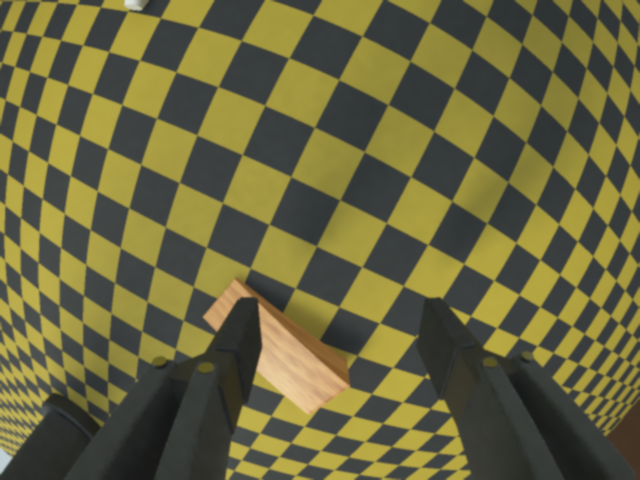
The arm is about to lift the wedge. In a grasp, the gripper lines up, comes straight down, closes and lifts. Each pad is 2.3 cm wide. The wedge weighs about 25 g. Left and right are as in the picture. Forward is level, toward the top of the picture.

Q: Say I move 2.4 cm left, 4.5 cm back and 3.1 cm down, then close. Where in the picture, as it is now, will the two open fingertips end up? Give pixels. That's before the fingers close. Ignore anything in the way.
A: (237, 356) and (353, 360)

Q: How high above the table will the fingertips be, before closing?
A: 1.0 cm

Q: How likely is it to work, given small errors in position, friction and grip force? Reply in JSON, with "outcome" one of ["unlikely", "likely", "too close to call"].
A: {"outcome": "unlikely"}

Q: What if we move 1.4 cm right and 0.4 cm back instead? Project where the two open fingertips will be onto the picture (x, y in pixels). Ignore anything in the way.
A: (293, 333) and (446, 329)

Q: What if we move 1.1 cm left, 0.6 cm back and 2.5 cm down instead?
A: (249, 305) and (384, 307)

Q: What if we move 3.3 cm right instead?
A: (339, 325) and (485, 318)
